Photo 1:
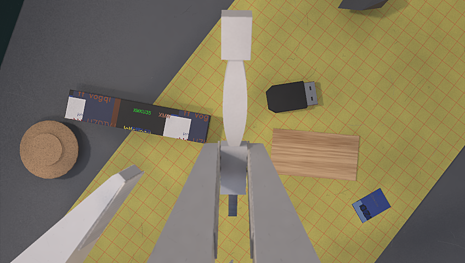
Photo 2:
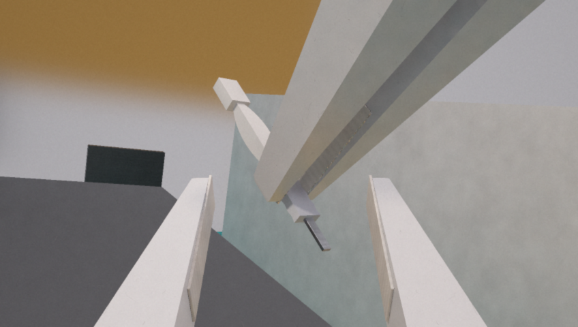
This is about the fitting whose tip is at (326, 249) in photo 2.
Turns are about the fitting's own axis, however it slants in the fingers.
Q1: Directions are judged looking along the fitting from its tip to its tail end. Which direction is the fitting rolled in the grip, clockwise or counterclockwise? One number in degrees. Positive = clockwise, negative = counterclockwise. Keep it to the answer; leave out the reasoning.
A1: 0.0
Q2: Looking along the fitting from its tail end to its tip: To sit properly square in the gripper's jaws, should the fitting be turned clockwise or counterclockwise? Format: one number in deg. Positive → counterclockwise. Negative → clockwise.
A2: 0.0
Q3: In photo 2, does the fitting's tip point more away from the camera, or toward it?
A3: Toward
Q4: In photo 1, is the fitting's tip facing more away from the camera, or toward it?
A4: Away
